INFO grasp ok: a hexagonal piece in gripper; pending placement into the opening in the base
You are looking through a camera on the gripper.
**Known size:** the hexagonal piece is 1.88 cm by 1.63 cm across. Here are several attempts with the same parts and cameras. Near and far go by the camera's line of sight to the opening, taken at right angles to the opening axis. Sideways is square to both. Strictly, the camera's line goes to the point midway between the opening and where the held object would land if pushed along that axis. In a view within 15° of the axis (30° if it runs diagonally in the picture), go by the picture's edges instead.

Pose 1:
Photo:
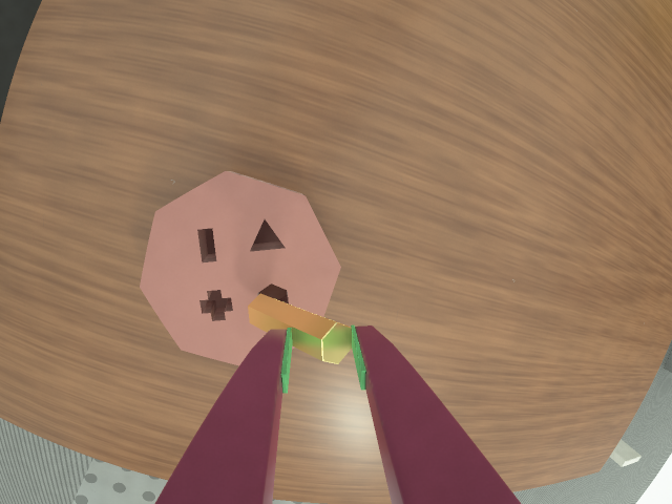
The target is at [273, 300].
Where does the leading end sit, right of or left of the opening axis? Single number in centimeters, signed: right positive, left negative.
-0.62
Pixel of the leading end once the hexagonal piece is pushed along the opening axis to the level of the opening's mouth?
[262, 302]

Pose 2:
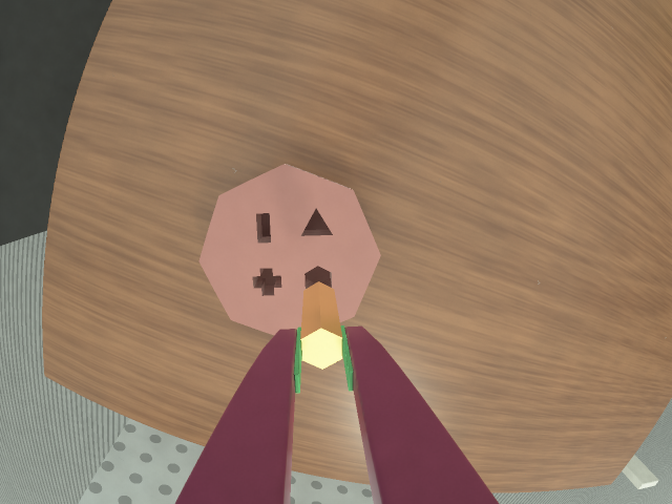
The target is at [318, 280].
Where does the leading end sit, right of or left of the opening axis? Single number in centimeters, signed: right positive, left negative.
0.00
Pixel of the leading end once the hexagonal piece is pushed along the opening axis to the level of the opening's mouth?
[318, 280]

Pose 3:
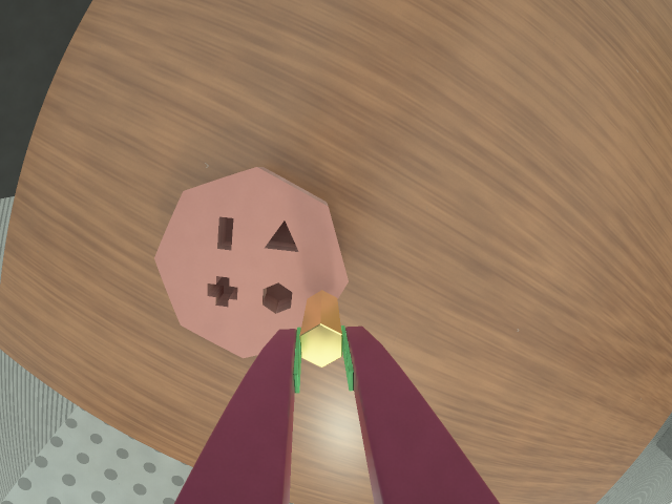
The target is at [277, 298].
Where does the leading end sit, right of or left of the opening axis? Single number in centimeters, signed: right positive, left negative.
2.56
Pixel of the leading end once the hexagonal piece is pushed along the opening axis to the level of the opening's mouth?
[322, 300]

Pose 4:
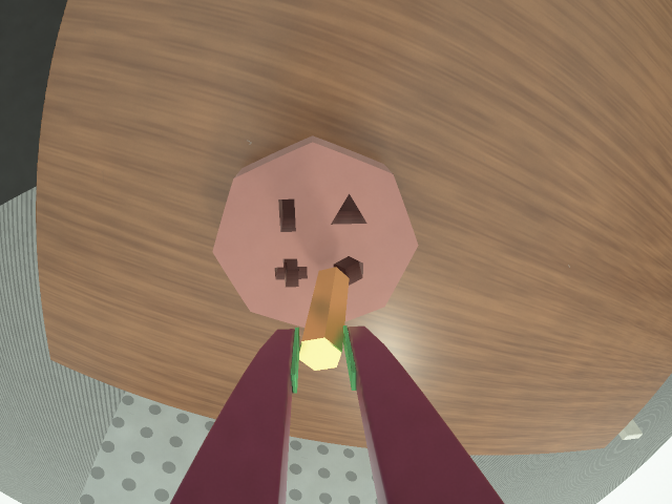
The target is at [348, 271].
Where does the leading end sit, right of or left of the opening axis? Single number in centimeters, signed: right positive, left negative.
-0.96
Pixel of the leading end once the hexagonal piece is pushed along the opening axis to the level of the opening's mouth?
[330, 271]

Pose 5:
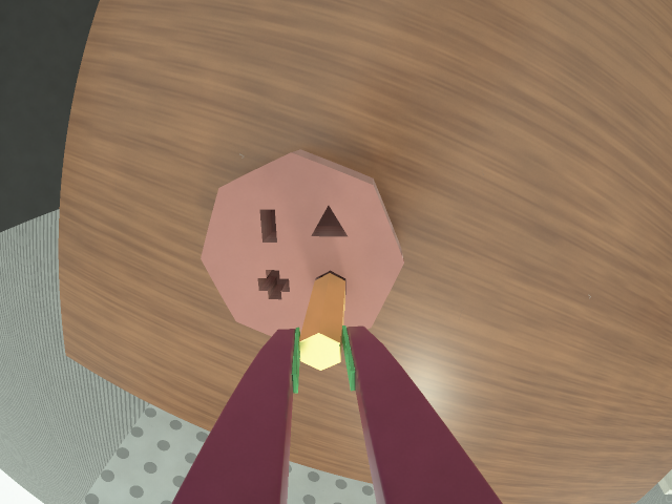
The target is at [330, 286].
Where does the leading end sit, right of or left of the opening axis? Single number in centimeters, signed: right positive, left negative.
0.00
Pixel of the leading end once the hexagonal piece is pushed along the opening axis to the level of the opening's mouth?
[330, 286]

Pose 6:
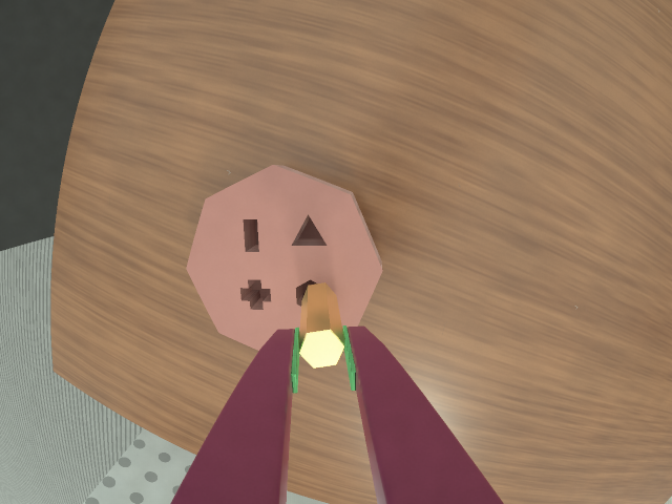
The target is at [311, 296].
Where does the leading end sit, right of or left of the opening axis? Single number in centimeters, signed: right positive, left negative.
0.44
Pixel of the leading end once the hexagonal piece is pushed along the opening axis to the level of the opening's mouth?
[319, 295]

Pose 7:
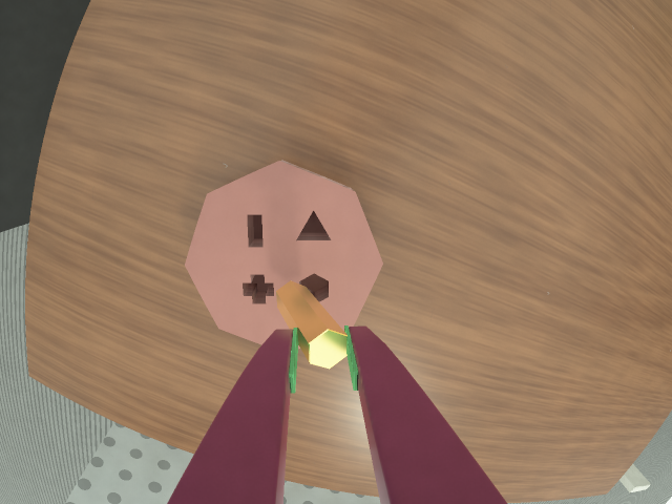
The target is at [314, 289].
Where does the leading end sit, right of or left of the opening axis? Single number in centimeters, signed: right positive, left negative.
-1.22
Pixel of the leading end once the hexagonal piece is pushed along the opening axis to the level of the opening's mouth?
[292, 288]

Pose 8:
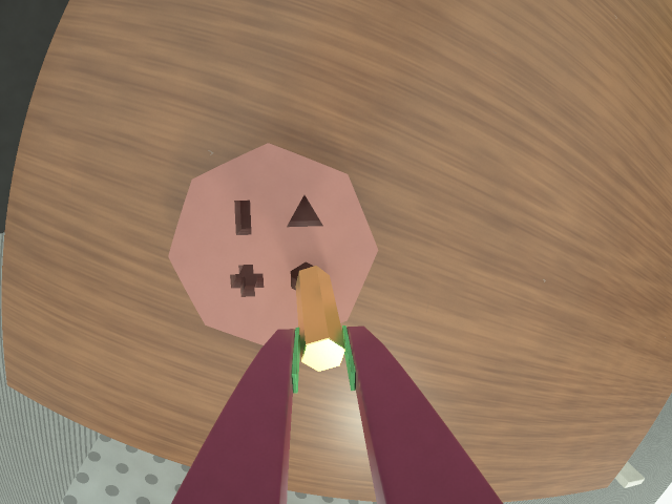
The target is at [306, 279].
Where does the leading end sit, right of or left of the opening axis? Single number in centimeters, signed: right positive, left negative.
0.31
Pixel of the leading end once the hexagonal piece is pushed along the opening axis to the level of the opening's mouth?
[312, 278]
